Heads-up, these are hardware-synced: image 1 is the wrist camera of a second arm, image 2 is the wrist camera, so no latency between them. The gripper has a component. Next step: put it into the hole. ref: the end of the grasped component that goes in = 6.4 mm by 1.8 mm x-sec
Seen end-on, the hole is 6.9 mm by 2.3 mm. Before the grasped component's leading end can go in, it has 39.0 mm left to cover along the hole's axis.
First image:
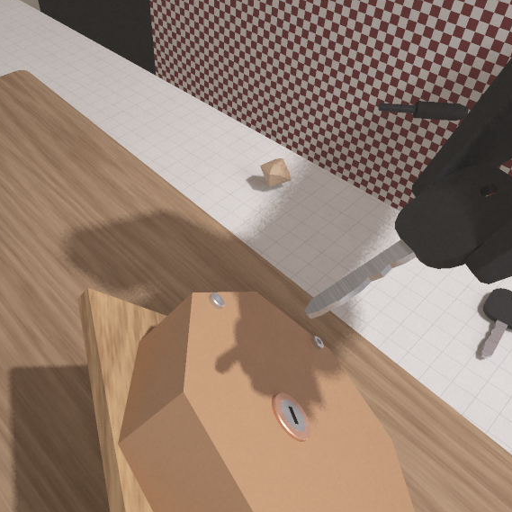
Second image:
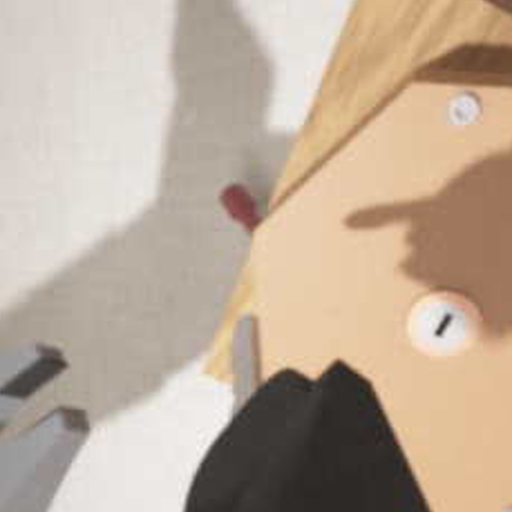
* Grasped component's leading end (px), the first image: (307, 314)
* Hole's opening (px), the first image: (293, 415)
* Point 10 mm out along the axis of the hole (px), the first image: (315, 400)
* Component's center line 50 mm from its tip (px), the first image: (489, 195)
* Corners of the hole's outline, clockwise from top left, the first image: (287, 406), (291, 406), (298, 424), (295, 423)
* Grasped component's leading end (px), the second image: (243, 320)
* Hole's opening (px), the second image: (443, 325)
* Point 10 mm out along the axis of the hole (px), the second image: (444, 344)
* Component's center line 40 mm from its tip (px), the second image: (248, 464)
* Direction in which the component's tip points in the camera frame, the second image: [-0.16, -0.51, 0.84]
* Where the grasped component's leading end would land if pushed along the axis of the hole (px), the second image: (283, 248)
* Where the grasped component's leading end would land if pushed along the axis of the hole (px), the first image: (206, 393)
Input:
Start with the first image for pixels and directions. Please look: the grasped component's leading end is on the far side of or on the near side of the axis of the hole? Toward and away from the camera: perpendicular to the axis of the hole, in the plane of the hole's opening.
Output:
Near side
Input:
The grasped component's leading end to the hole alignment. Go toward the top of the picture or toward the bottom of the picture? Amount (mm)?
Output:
Down, 21.3 mm
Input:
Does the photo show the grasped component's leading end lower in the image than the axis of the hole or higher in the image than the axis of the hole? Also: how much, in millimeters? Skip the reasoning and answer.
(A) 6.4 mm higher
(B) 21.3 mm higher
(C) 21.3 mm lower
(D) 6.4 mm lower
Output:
B
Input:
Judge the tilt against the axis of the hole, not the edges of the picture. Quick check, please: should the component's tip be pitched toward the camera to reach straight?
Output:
No
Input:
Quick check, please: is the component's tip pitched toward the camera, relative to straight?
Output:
Yes
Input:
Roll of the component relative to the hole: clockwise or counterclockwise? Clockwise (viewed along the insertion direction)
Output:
Clockwise
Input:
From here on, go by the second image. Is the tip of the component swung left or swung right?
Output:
It's swung left.
